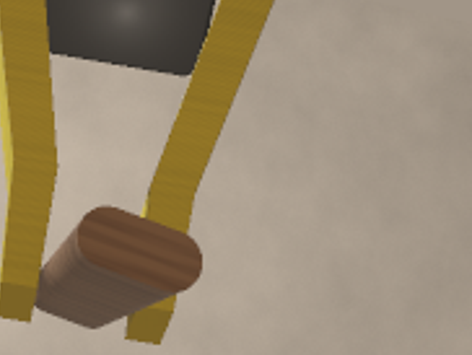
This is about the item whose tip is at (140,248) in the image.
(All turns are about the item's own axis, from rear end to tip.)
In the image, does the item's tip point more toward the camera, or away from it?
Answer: toward
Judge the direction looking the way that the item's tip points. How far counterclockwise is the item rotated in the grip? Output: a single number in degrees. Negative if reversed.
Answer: 10
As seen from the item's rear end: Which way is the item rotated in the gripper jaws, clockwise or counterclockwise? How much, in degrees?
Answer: 10 degrees counterclockwise
